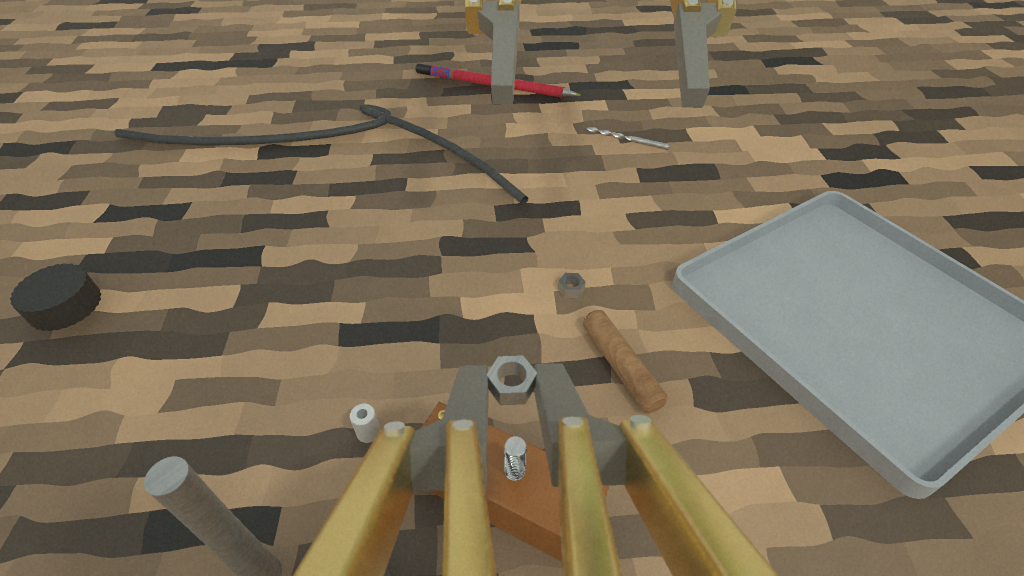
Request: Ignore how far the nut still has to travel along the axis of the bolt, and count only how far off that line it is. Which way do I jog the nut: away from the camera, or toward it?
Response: away
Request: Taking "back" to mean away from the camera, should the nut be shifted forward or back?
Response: back
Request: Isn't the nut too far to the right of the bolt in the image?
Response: No
